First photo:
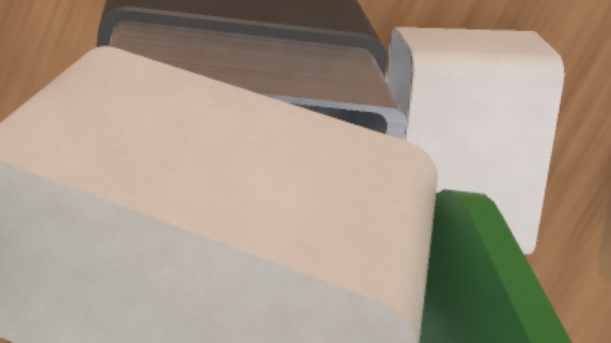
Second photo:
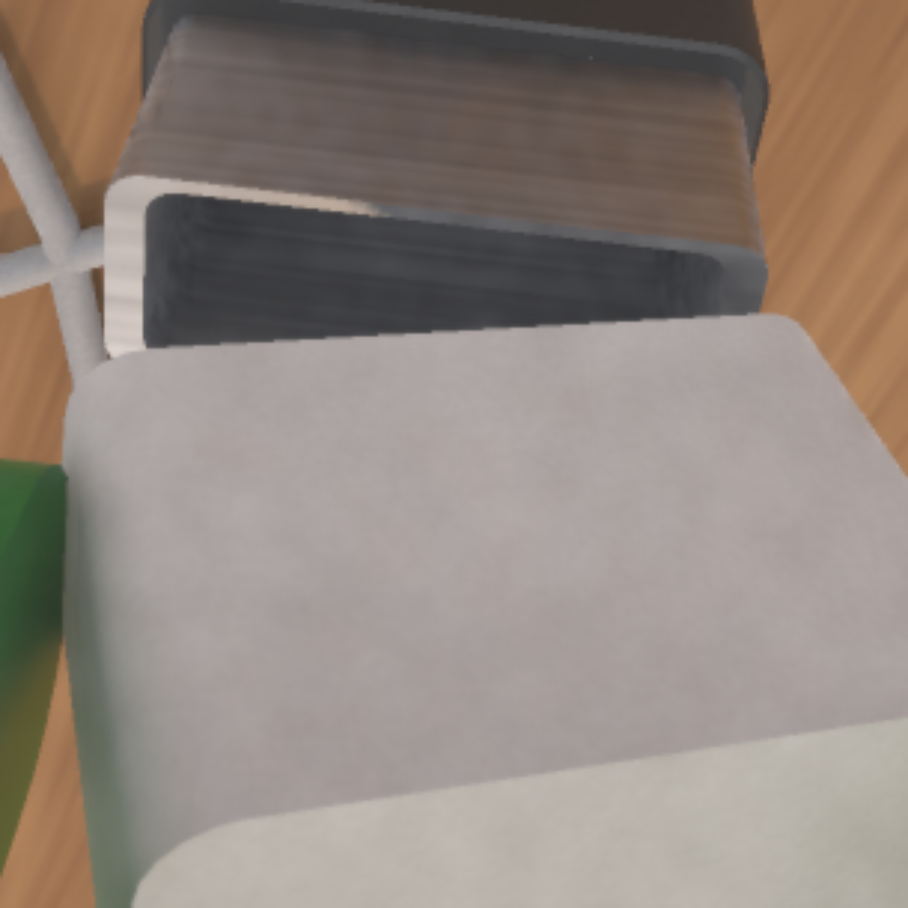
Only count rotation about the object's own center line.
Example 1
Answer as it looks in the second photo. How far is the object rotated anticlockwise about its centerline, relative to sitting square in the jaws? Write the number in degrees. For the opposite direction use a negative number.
-3

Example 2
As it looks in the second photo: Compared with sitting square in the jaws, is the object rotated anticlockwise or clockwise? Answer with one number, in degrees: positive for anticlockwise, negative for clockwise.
-3

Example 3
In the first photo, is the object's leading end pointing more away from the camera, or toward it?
Away
